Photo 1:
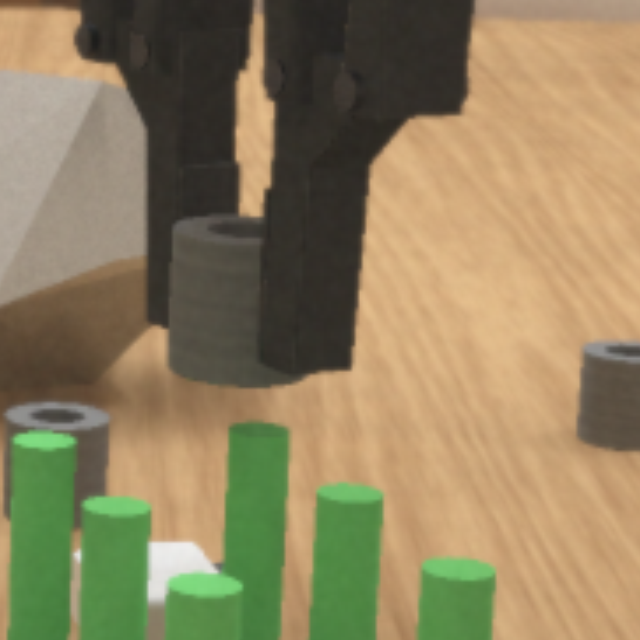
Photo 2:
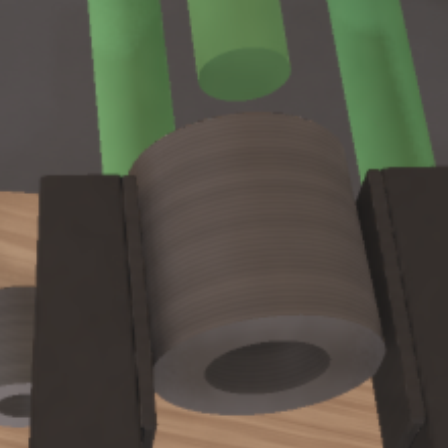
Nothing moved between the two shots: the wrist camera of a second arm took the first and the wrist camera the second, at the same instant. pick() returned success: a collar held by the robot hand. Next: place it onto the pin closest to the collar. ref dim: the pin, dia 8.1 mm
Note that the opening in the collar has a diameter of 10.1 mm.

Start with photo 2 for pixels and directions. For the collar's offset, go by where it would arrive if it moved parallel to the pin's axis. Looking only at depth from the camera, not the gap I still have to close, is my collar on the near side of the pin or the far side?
It's on the far side.
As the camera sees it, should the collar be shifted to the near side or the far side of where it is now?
the near side
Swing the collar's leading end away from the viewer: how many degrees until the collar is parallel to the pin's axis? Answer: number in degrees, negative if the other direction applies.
0
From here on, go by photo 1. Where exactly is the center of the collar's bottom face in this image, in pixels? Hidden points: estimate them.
[238, 369]
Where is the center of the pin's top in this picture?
[259, 429]
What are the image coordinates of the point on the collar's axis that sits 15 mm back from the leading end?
[244, 258]
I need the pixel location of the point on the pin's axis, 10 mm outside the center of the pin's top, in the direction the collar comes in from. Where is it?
[263, 356]
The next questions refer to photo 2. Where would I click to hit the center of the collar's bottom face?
[234, 171]
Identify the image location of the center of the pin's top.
[244, 74]
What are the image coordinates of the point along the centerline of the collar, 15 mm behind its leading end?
[260, 325]
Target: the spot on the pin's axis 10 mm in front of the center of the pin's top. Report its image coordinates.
[258, 170]
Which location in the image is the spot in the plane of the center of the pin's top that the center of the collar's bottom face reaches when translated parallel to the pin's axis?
[223, 93]
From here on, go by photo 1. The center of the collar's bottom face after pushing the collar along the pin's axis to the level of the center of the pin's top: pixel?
[235, 429]
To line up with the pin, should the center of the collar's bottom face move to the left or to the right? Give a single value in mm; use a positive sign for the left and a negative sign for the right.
-3
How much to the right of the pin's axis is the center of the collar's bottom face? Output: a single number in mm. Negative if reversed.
-3
